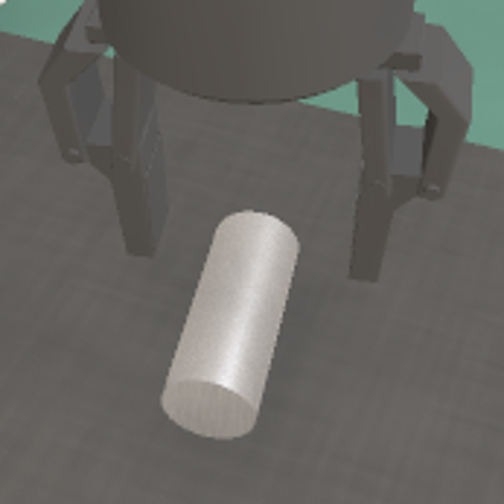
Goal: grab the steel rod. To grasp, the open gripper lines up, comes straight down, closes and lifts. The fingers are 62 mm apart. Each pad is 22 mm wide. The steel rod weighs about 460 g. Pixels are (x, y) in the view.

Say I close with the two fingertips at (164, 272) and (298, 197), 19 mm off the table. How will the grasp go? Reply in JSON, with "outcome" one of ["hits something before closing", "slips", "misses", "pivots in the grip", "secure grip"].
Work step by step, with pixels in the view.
Way in: clear.
The fingers overlap it by 12 mm from their tips.
They meet a corner or a slope.
That's too steep for friction to hold.
Answer: {"outcome": "slips"}
